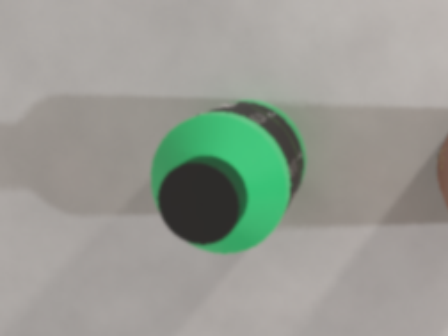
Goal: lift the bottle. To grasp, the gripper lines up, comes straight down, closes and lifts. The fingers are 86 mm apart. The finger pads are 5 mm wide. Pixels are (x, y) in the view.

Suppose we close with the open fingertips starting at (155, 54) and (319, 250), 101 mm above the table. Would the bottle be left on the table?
Yes.
